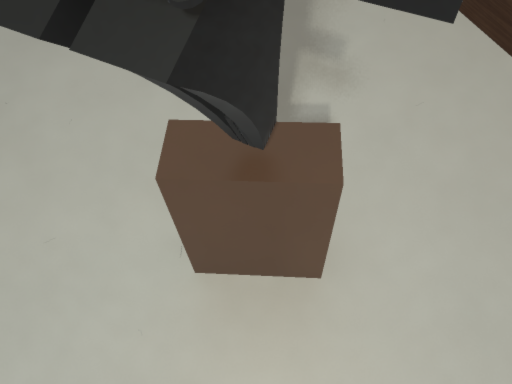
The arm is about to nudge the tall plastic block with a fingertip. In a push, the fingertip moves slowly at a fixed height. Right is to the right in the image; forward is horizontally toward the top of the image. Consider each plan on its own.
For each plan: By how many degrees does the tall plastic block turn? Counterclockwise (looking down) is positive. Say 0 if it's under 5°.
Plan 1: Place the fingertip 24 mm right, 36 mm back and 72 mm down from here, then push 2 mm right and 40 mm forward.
34
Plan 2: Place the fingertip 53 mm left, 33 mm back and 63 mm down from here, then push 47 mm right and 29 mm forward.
-23
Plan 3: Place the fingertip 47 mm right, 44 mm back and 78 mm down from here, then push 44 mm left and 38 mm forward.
19
